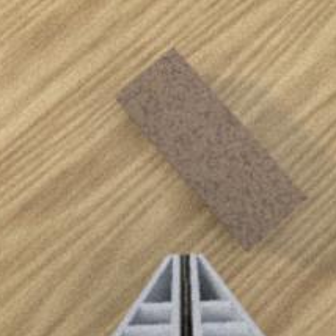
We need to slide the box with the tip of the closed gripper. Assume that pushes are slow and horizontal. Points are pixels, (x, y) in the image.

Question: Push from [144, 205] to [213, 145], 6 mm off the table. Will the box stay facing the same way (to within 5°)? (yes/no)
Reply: yes
